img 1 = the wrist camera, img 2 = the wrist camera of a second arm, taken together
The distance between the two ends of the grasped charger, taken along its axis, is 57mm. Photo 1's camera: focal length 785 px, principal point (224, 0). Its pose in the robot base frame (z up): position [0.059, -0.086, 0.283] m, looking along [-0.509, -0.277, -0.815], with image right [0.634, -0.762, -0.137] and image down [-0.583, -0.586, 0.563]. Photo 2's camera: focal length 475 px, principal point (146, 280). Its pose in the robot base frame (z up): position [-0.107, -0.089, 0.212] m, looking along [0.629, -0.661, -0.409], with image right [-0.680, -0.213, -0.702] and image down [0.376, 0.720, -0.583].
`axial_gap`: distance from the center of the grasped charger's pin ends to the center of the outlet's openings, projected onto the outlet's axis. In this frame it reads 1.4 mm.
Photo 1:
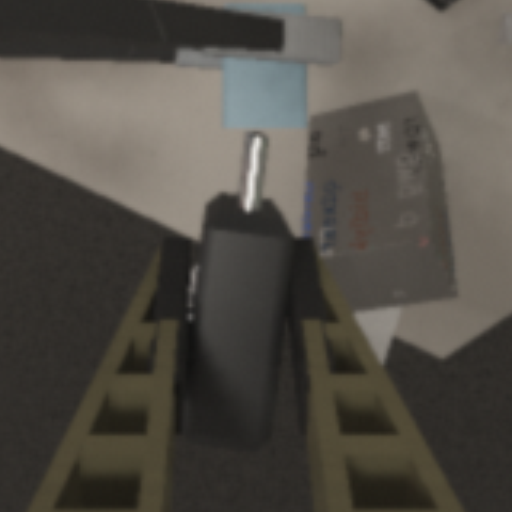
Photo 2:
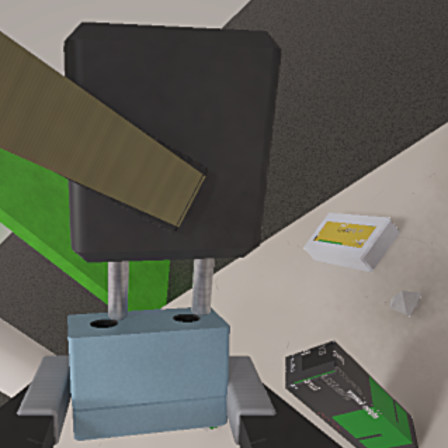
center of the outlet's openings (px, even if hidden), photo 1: (261, 126)
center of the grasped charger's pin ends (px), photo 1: (256, 133)
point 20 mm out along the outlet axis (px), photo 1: (261, 224)
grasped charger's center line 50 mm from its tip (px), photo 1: (226, 377)
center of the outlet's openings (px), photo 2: (145, 320)
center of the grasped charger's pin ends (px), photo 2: (159, 315)
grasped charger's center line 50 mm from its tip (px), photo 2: (168, 73)
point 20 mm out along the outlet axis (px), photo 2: (144, 232)
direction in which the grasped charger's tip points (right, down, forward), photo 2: [-0.02, 0.93, 0.35]
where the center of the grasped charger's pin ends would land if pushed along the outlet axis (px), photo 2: (160, 321)
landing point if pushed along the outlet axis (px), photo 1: (256, 126)
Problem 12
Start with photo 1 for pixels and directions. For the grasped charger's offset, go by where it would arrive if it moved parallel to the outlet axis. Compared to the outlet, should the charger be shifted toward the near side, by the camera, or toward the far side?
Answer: Toward the near side, 3.1 mm.
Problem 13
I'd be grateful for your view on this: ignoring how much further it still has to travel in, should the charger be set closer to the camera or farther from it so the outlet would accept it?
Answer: closer
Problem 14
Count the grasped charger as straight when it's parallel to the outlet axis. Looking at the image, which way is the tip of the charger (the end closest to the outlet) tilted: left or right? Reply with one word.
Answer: right
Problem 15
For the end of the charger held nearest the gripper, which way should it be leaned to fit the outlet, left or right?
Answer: right
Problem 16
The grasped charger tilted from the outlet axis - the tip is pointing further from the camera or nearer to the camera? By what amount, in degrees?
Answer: nearer, 0.4°
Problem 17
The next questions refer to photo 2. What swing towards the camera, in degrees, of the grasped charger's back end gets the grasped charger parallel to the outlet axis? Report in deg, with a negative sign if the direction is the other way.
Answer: -7.1
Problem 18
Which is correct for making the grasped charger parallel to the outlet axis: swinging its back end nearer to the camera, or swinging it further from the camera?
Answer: further
